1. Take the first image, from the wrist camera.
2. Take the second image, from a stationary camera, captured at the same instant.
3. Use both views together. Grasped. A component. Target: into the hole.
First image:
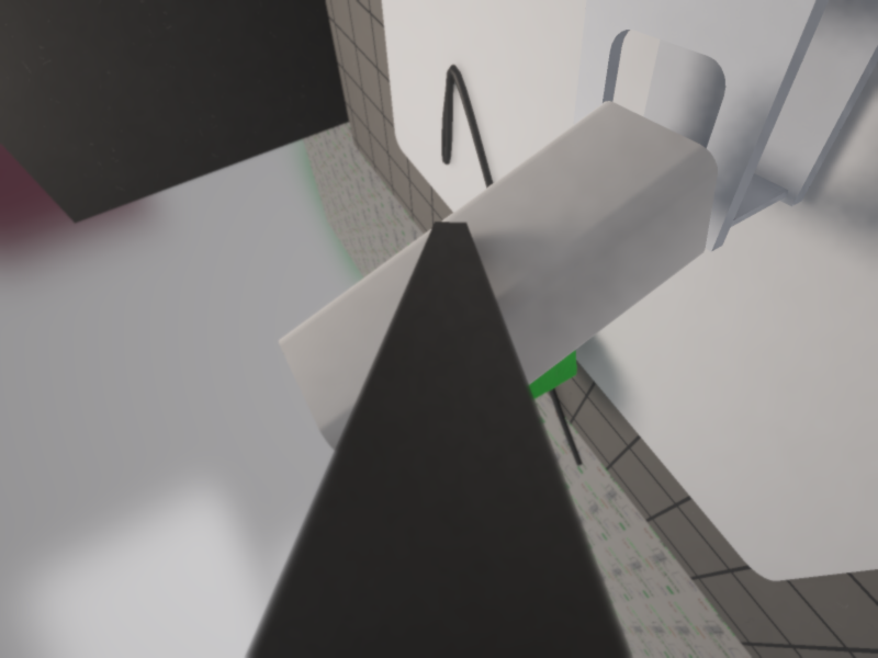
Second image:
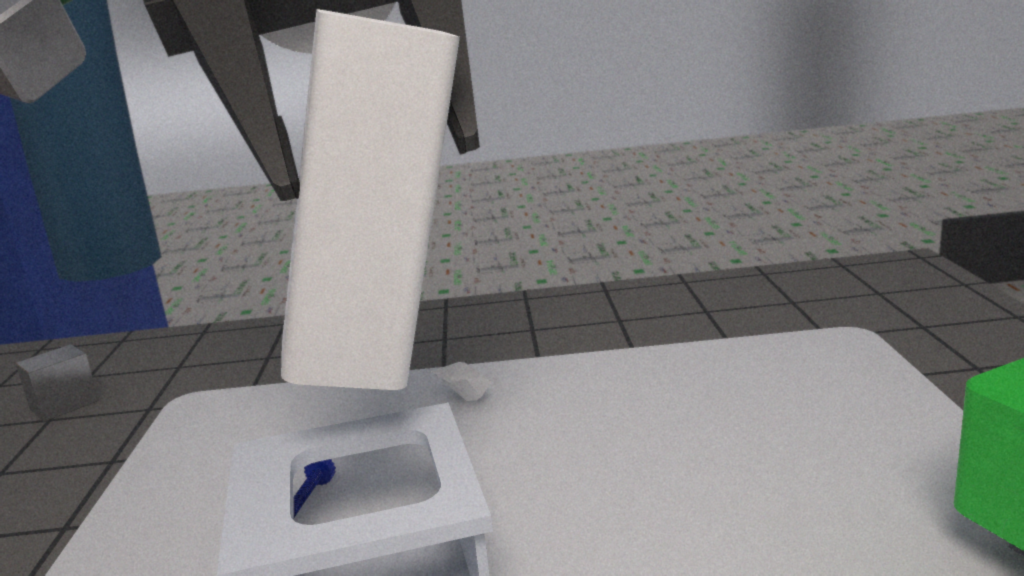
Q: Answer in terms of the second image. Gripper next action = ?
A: Swing the component's tail end 15° left, pivoting on its leading end. Shift the component 26.7 mm toward the camera. Then slide it straight in.
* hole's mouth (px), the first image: [651, 116]
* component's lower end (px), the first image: [652, 180]
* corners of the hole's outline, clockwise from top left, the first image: [613, 23], [734, 65], [687, 205], [594, 151]
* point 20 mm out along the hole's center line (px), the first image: [604, 137]
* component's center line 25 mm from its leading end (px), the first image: [582, 233]
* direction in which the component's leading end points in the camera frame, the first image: [0.80, -0.60, 0.04]
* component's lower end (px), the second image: [342, 361]
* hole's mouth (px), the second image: [363, 473]
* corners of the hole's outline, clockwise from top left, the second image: [290, 452], [423, 426], [445, 497], [289, 530]
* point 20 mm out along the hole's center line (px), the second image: [353, 416]
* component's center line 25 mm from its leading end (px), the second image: [352, 290]
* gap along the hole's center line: 26.9 mm
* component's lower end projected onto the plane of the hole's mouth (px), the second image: [355, 433]
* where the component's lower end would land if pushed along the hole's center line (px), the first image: [720, 147]
